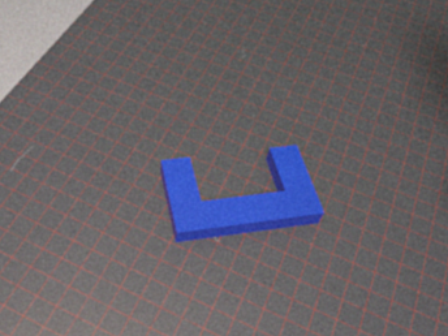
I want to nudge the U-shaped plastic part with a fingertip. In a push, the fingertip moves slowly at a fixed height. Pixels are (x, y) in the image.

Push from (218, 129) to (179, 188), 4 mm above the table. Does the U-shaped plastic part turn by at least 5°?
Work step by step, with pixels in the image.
In the image, it goes mostly down.
The center of mass is at (241, 199).
The push's line passes left of the center of mass.
Pushing down, left of the center of mass, turns it counterclockwise.
Answer: Yes
